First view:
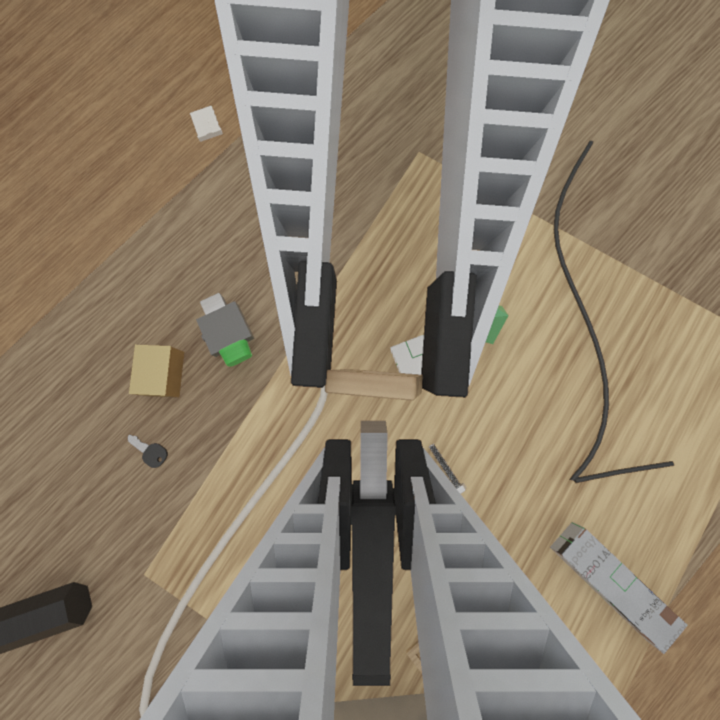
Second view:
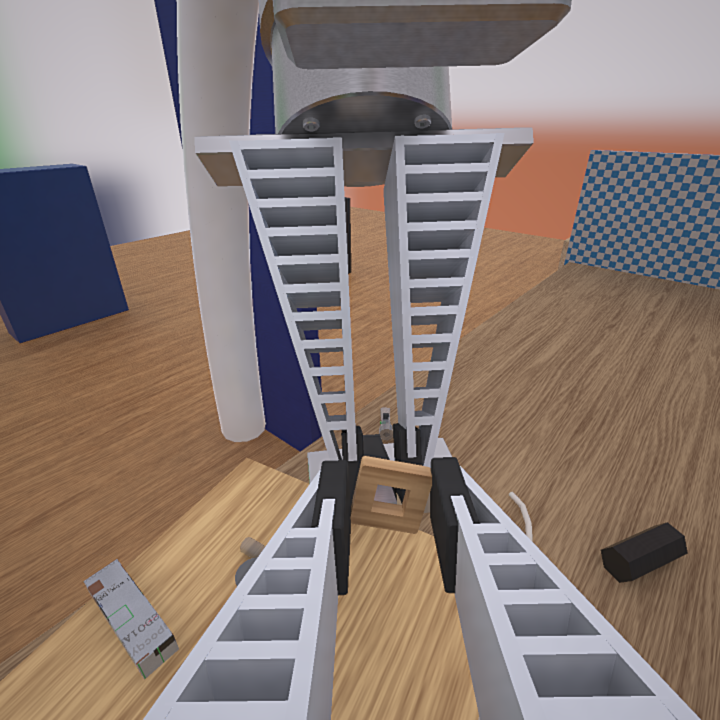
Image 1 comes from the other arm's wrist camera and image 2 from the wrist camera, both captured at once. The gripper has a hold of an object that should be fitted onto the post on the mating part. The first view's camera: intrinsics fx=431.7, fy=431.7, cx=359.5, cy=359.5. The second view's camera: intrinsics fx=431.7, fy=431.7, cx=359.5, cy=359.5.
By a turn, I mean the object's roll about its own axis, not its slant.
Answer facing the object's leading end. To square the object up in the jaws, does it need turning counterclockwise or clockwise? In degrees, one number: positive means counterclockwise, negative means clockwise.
-13
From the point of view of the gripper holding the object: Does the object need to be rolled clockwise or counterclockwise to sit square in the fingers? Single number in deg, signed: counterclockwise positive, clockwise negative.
+13
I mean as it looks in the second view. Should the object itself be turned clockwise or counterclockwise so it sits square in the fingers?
Counterclockwise
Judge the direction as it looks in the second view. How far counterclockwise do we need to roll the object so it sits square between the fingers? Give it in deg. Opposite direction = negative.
+13
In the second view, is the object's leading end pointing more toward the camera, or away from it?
Away
